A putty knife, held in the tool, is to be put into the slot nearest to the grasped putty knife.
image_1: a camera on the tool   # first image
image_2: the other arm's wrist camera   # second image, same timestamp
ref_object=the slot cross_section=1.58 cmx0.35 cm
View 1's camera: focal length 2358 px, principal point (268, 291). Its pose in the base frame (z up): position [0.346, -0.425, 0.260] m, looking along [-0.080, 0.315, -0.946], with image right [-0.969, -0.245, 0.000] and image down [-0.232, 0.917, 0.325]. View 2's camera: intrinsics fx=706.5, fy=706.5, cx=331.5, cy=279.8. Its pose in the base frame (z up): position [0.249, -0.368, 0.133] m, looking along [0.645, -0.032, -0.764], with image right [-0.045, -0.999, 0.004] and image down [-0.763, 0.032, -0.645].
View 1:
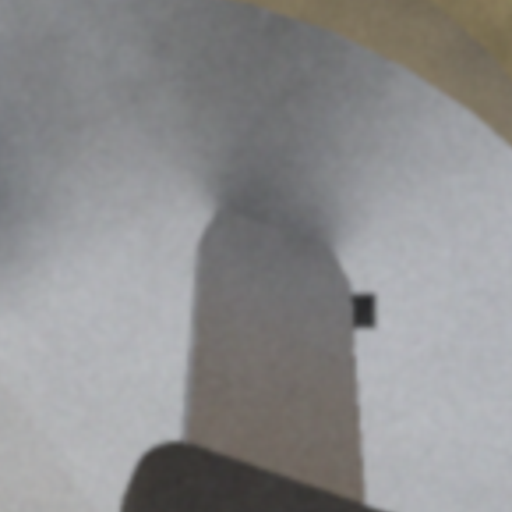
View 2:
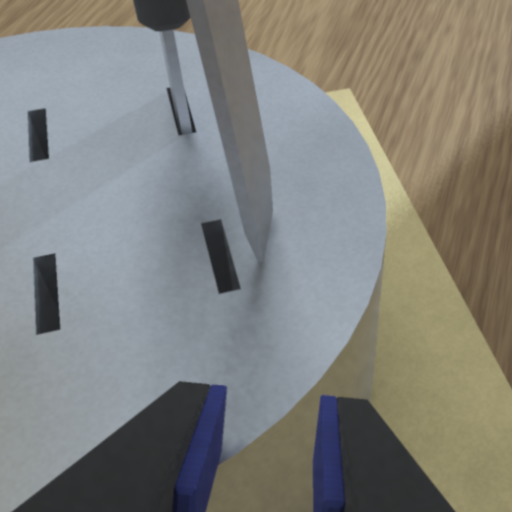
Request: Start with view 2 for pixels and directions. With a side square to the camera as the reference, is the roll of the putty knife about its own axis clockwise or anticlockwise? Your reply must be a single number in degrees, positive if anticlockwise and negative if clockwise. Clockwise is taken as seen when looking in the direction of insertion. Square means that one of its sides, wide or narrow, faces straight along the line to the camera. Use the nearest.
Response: -17
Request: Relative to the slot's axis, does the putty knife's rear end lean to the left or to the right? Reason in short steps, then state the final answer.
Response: Leading end at (265, 235)
30 mm back along its center line: (231, 78)
If it were straight, that would be at (250, 75)
The difference has a component of 18.6 px to the left
At about 7.72 px/mm, that's 18.6 / 7.72 = 2.4 mm
Its rear end leans asin(2.4 / 30) = 5° that way, so its leading end points to the right
Answer: left
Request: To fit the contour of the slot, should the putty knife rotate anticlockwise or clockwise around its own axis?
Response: anticlockwise
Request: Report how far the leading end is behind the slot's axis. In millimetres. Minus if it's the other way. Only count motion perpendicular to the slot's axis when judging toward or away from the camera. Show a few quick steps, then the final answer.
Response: View 2: leading end at (265, 235), slot at (220, 254)
View 1: leading end at (274, 232), slot at (293, 311)
Let g be the gap along the axis, d the offset away from view 2's camera, and s the offset to the right in view 2
s ≈ 7.6 mm
In view 2 it looks 1.9 mm out along the axis: 0.68 g + 0.73 d - 0.04 s = 1.9
In view 1 it looks -1.6 mm across the axis (right is positive): -0.99 d + 0.15 s = -1.6
Solving: g = 0.3 mm, d = 2.8 mm
Answer: 2.8
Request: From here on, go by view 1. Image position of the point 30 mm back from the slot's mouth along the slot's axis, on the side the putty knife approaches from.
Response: (297, 432)
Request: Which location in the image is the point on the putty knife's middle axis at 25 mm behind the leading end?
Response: (273, 345)
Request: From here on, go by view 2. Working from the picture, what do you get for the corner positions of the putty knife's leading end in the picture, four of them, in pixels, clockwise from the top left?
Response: (267, 210), (273, 210), (263, 261), (257, 261)
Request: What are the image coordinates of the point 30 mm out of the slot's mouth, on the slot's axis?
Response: (192, 95)
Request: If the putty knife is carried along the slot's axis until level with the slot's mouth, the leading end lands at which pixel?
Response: (265, 236)
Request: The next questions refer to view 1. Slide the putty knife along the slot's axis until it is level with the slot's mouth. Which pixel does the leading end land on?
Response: (274, 231)
